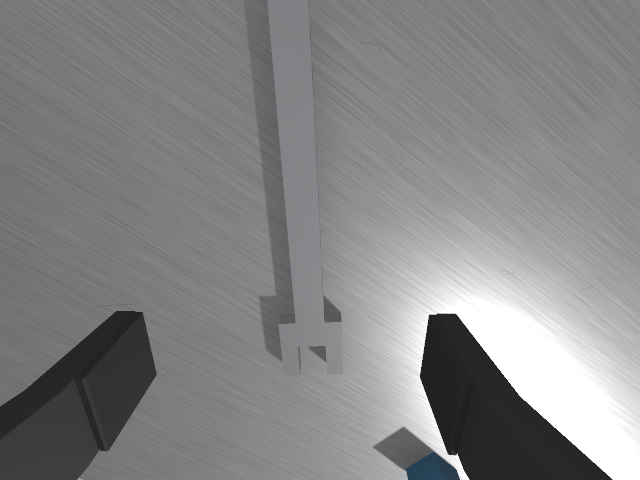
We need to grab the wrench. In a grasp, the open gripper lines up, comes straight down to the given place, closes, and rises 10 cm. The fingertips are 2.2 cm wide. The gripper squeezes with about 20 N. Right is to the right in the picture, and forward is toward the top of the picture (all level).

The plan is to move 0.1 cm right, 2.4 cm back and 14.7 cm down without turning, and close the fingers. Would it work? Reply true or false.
true

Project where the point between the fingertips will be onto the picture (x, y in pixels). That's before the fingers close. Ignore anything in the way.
(309, 238)

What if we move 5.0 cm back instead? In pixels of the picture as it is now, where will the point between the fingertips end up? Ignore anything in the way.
(292, 463)

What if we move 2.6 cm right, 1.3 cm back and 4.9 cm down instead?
(359, 295)

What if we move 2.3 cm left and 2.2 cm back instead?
(215, 400)

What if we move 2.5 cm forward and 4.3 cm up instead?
(249, 398)

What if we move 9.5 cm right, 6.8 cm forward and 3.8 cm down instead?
(587, 94)

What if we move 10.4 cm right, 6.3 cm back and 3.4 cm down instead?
(528, 409)

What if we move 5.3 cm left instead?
(104, 344)

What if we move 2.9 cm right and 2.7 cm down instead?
(374, 296)
